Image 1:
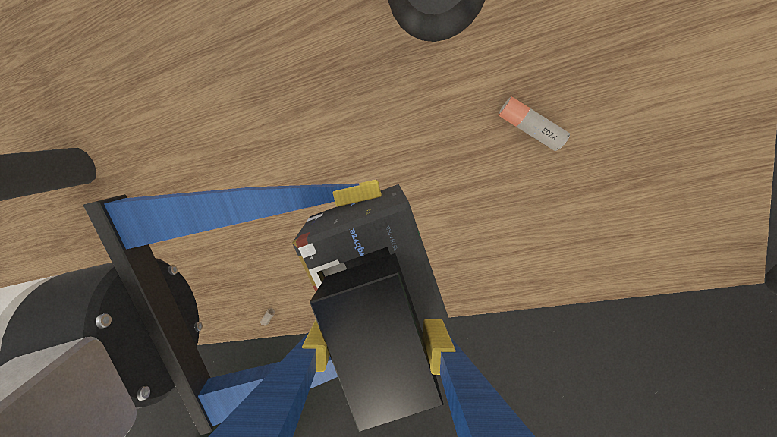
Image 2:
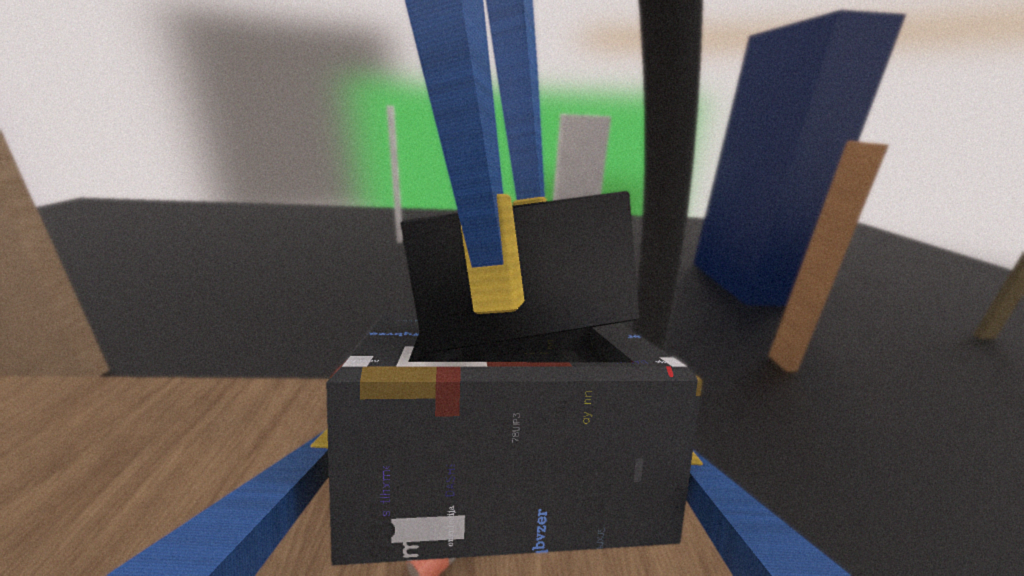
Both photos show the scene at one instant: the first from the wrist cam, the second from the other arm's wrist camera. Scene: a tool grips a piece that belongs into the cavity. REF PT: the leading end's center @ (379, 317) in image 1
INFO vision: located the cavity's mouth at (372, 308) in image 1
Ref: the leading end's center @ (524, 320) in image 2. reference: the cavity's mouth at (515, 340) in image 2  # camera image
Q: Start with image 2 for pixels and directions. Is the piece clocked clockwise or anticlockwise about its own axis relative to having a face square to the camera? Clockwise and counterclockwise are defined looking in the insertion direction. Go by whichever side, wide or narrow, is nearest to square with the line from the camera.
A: anticlockwise

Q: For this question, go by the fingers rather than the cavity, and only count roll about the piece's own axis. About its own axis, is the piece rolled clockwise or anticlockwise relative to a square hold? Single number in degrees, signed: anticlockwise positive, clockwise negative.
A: 20.5

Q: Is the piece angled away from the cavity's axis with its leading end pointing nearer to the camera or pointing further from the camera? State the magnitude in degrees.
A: further, 1.1°

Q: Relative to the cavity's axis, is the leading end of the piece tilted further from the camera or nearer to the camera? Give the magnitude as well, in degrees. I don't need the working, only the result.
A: further, 1.1°

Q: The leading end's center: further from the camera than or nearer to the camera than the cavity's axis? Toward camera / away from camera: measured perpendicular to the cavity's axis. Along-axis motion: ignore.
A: further

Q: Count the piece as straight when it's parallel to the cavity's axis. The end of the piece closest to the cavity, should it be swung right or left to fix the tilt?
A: It should be swung left.

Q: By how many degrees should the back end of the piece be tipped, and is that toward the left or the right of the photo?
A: 10.3°, toward the right.
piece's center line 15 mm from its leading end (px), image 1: (378, 337)
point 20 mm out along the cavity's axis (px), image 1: (373, 343)
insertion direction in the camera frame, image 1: [-0.07, -0.28, 0.96]
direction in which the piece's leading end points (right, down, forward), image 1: [-0.01, -0.11, 0.99]
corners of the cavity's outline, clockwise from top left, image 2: (422, 323), (590, 325), (634, 362), (408, 361)
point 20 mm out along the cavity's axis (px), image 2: (520, 250)
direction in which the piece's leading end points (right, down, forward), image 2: [0.13, 0.98, 0.18]
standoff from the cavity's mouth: 4 mm
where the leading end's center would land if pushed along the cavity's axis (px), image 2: (523, 338)
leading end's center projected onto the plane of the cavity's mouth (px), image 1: (379, 310)
